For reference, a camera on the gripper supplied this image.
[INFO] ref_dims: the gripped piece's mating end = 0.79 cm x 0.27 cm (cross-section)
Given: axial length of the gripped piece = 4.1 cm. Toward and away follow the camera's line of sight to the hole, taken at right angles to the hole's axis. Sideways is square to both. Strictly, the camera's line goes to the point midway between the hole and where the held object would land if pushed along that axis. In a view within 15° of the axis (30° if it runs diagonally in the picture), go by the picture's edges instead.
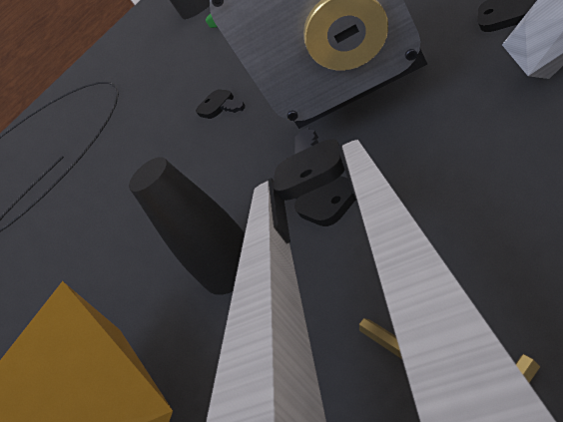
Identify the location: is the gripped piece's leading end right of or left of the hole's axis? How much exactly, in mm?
24.2 mm left
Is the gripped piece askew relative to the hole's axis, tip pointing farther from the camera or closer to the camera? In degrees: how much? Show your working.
If it were straight, the gripped piece would be seen about 34° from end-on
It's seen about 22° from end-on
Its tail end leans 34 - 22 = 12° closer to the camera, so its tip points farther from the camera
So: 12 degrees farther
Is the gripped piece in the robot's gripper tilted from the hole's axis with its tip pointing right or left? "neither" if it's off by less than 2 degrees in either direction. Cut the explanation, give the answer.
right
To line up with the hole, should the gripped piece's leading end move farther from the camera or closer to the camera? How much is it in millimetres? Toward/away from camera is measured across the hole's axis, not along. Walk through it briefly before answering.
Tip at (307, 131), hole at (346, 33)
Gap along the axis ≈ 25.7 mm
Pushed straight in, it lands at (298, 96)
Its miss has a component of 41.5 px farther from the camera
Scale that way ≈ 2.34 px/mm
Offset = 41.5 / 2.34 = 17.7 mm
So: 17.7 mm closer
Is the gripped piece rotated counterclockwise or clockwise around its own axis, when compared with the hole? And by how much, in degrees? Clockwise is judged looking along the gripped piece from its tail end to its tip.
0 degrees
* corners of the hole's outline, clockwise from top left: (333, 36), (355, 23), (359, 31), (337, 43)
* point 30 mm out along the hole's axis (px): (365, 70)
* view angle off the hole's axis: 26 degrees
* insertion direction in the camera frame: [0.04, -0.57, 0.82]
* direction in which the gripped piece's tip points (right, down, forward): [0.17, -0.40, 0.90]
